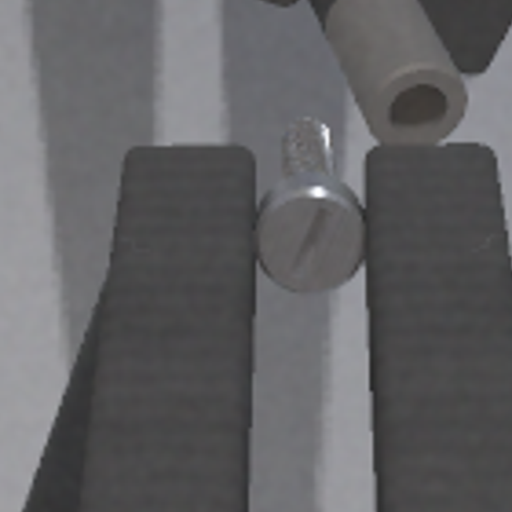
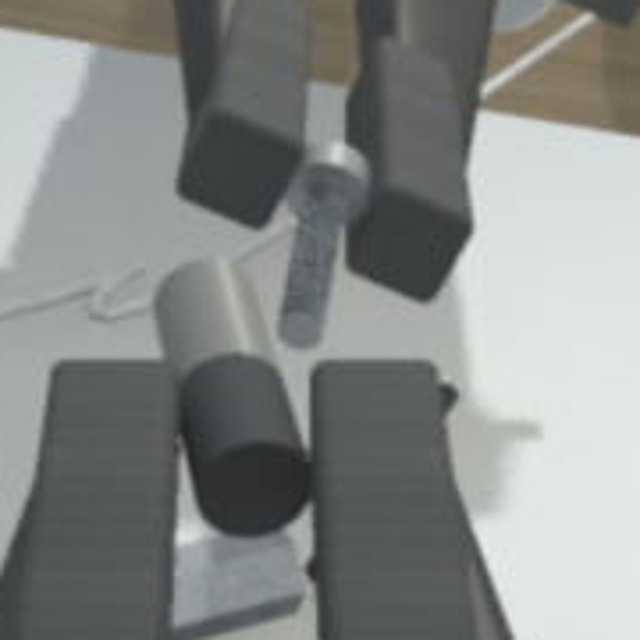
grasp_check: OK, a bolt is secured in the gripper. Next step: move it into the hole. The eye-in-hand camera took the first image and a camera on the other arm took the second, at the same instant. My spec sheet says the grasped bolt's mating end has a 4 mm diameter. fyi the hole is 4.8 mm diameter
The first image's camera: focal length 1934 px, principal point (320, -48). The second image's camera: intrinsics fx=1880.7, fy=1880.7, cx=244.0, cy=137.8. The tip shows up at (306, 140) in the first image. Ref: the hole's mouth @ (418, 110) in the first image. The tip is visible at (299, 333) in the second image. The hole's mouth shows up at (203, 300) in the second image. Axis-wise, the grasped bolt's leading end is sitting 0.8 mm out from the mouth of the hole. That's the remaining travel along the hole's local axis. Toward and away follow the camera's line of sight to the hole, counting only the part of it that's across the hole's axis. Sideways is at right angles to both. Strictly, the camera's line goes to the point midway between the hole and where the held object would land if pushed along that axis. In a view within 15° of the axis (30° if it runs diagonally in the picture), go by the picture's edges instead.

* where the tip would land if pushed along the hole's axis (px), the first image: (304, 134)
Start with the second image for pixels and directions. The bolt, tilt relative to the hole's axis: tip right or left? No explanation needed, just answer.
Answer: left
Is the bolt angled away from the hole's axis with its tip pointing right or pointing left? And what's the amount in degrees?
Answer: 20° left
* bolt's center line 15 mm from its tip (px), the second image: (321, 215)
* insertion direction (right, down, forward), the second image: [0.17, 0.47, -0.87]
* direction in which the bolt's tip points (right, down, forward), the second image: [-0.15, 0.61, -0.78]
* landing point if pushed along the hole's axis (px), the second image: (301, 339)
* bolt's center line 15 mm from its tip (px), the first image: (309, 210)
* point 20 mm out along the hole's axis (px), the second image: (170, 178)
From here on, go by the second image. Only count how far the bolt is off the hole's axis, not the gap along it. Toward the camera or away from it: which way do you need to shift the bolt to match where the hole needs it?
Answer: Toward
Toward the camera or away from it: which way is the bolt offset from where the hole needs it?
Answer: Away
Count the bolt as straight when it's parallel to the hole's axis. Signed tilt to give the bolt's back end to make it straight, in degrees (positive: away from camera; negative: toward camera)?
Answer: +5°
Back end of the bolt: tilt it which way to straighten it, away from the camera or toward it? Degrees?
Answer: Away from the camera, 5°
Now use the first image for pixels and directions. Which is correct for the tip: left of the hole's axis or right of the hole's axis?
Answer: left
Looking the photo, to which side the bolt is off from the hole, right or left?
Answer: Left
